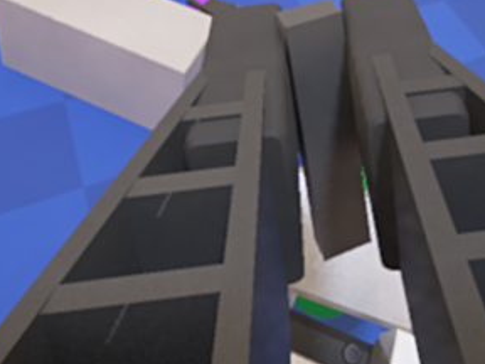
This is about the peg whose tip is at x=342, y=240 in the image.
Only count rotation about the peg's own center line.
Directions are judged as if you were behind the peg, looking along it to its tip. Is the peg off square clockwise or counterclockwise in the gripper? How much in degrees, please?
17 deg counterclockwise
